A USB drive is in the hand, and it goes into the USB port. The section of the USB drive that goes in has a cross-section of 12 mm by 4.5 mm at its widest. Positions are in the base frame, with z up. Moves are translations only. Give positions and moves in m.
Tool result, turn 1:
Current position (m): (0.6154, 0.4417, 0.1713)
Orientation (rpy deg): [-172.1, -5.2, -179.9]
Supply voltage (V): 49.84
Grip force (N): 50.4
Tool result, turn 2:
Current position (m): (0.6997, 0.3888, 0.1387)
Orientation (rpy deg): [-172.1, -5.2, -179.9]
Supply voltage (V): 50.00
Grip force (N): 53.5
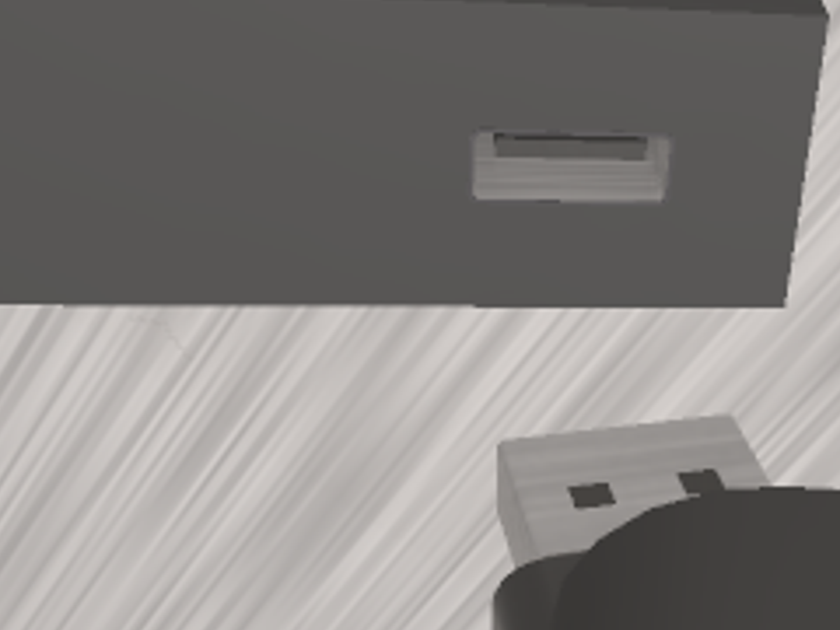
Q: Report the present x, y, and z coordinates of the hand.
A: (0.6997, 0.3888, 0.1387)
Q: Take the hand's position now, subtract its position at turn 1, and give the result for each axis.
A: (0.0843, -0.0529, -0.0326)
